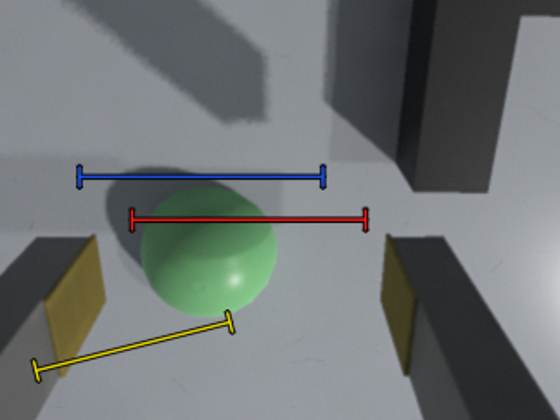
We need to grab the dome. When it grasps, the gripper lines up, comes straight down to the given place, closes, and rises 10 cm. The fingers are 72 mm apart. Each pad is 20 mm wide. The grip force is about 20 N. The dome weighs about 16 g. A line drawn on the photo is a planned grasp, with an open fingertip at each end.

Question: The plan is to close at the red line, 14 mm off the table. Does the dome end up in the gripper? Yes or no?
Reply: No
